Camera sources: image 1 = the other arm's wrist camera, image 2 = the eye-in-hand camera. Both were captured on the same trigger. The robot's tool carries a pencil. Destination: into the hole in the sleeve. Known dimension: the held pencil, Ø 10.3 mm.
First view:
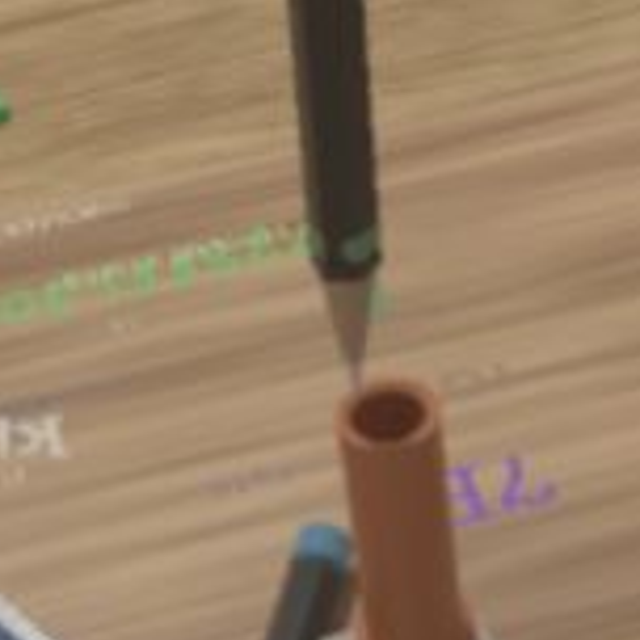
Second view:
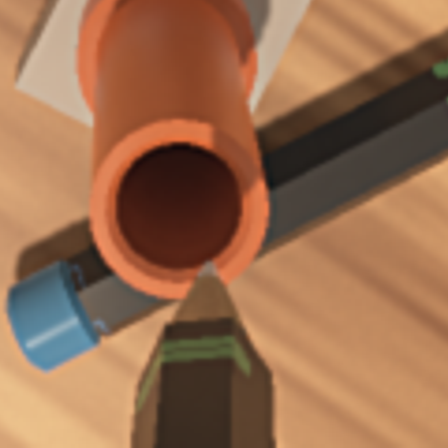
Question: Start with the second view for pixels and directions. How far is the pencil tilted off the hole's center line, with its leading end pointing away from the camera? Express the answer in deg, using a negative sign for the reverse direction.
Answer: 0.6

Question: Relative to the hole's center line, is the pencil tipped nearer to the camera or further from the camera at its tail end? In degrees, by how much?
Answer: nearer, 0.6°

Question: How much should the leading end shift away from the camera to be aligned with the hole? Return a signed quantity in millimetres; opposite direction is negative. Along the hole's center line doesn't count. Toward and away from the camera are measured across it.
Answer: -3.5

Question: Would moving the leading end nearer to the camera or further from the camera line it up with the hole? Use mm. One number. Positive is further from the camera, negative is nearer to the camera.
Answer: -3.5

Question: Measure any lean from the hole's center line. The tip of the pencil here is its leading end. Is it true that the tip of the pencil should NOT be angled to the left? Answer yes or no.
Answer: no

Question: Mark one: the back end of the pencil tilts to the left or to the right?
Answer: left

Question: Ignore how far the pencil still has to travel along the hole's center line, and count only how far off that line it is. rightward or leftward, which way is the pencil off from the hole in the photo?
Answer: rightward

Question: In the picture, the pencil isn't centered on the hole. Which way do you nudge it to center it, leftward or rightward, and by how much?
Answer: Leftward, 2.1 mm

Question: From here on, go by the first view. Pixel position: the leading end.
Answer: x=356, y=388

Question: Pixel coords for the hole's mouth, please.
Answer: x=387, y=411

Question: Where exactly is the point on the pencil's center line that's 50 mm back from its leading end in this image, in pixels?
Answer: x=333, y=94

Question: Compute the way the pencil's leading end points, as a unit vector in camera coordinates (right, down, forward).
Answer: [0.07, 0.86, 0.51]

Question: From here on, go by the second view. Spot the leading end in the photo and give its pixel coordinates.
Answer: x=209, y=267

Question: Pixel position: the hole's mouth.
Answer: x=179, y=209

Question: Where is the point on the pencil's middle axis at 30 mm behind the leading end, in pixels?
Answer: x=203, y=425

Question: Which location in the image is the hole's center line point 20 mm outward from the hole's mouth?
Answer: x=186, y=299

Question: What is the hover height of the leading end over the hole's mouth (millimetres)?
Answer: 4.8 mm

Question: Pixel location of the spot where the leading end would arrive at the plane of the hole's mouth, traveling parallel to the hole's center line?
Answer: x=207, y=247

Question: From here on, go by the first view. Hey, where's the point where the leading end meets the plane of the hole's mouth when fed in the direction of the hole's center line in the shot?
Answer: x=359, y=412

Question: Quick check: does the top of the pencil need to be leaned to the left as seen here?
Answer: Yes.

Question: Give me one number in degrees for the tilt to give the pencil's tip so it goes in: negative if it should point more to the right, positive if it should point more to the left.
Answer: -2.6°

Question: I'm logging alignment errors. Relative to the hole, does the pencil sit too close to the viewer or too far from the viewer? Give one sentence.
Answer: It sits too far from the viewer.
